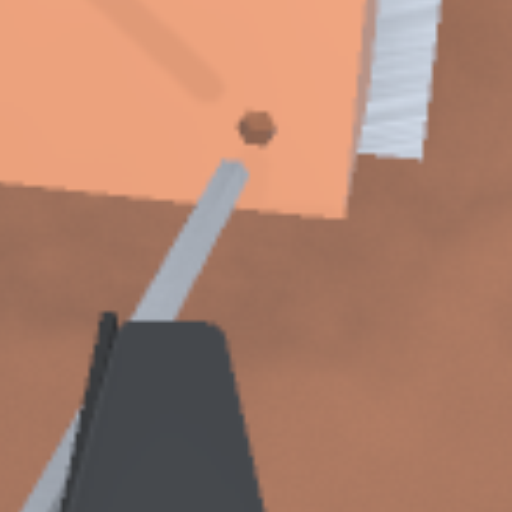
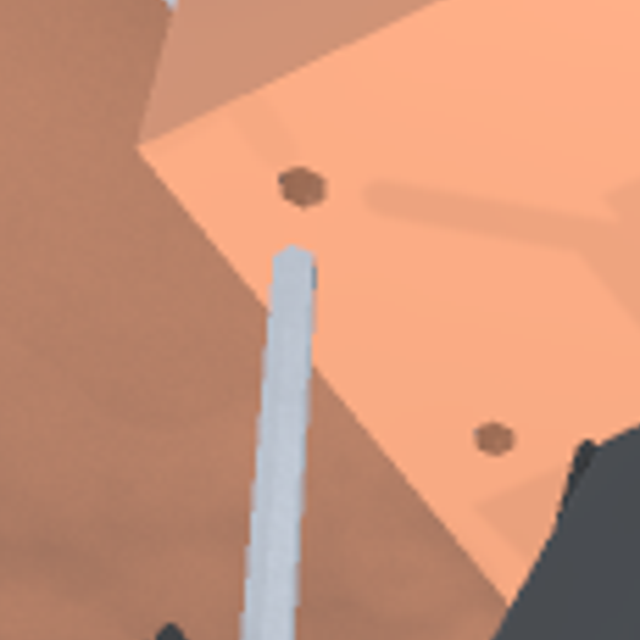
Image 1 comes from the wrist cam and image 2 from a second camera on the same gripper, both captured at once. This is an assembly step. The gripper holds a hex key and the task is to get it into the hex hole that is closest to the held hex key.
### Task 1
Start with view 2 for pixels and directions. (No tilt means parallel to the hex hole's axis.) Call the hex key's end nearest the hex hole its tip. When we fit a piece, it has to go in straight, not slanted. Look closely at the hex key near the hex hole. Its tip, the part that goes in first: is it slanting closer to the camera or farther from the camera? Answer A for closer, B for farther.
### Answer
B
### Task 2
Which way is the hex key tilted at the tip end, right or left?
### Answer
Left
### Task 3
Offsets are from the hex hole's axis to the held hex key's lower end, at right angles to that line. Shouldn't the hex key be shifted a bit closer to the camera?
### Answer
No
